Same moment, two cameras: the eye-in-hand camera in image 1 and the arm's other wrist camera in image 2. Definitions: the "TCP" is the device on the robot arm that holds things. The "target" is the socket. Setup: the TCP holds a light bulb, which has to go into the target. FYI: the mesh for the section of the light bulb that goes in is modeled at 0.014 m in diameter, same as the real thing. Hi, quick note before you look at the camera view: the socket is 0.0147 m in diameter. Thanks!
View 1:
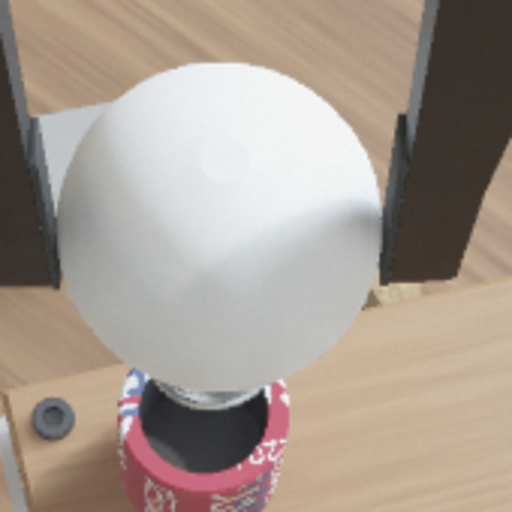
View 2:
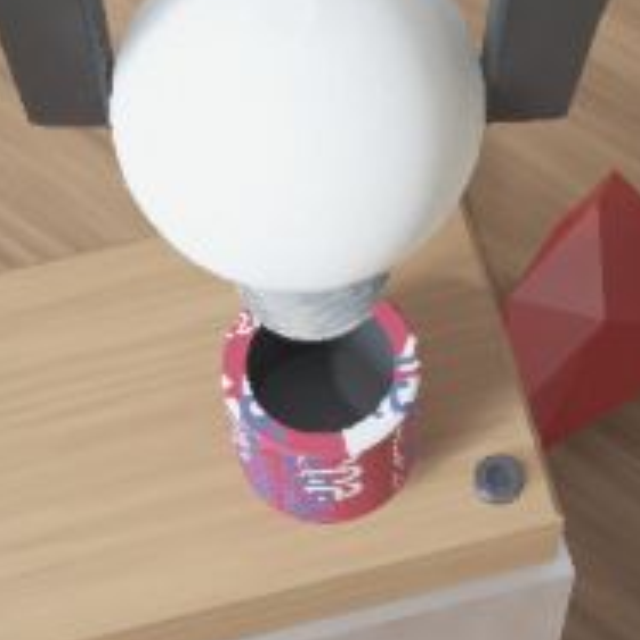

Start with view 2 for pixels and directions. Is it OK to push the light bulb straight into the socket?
Yes. It's lined up and straight, so guide it straight in.
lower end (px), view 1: (208, 348)
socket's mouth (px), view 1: (203, 411)
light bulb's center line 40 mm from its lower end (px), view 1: (222, 187)
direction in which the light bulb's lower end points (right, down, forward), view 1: [-0.02, 0.28, 0.96]
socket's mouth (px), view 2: (320, 364)
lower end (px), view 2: (312, 272)
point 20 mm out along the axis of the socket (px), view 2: (312, 281)
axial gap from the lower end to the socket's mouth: 21.3 mm
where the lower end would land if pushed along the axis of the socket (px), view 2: (321, 362)
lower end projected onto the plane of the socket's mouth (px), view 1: (203, 413)
